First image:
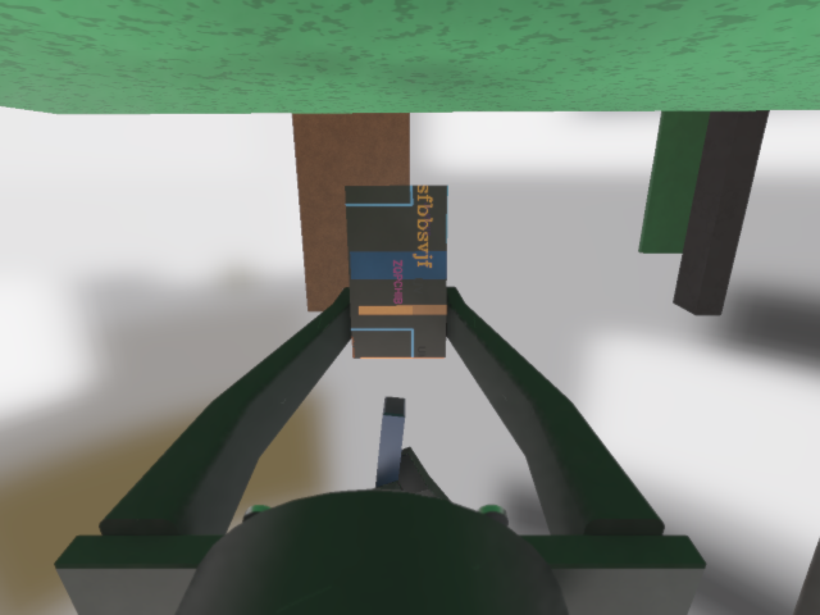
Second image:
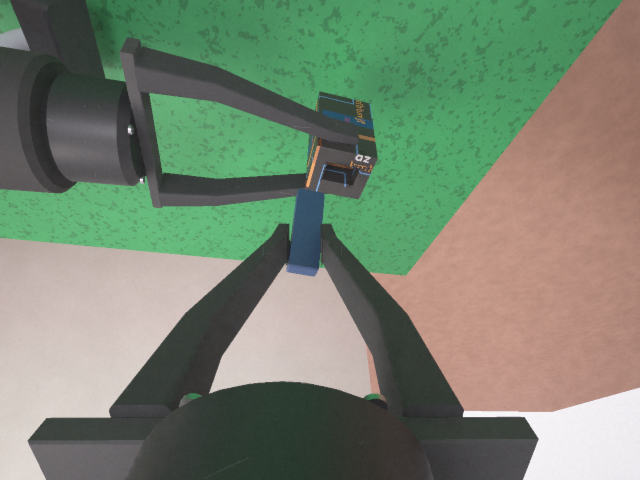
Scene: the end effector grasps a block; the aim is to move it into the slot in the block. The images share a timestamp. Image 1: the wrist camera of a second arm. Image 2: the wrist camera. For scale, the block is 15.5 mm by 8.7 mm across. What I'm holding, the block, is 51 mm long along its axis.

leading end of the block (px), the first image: [394, 405]
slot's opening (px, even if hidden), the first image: [400, 342]
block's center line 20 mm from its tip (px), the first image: [390, 449]
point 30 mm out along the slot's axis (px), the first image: [401, 405]
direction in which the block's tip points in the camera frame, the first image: [0.11, -0.96, -0.24]
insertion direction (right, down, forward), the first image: [-0.01, -0.96, -0.26]
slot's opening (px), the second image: [340, 175]
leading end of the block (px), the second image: [310, 194]
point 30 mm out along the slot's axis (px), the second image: [341, 210]
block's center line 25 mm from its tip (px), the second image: [306, 229]
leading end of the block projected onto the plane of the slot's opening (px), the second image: [311, 172]
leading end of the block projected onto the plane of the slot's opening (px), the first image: [393, 358]

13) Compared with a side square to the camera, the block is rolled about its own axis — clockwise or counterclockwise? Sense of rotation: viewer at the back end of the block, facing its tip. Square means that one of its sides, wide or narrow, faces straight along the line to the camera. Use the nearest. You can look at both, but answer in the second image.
clockwise

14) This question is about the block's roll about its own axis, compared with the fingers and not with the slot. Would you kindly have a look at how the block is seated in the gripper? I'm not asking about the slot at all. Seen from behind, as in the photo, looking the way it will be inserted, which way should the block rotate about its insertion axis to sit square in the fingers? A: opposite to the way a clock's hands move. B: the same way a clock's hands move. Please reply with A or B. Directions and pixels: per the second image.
A

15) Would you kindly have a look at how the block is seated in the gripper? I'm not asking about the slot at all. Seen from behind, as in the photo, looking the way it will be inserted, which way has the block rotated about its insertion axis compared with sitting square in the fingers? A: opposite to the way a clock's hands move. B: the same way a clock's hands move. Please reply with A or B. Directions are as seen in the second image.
B

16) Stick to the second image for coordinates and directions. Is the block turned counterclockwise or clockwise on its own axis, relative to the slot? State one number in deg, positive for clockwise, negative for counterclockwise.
0

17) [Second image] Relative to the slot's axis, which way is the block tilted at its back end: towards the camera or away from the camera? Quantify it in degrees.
6 degrees away

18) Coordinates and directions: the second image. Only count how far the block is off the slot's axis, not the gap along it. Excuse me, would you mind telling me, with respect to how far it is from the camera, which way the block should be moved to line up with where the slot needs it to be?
Farther from the camera

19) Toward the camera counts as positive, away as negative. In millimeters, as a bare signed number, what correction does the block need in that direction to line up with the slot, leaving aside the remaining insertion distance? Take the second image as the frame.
-2.4
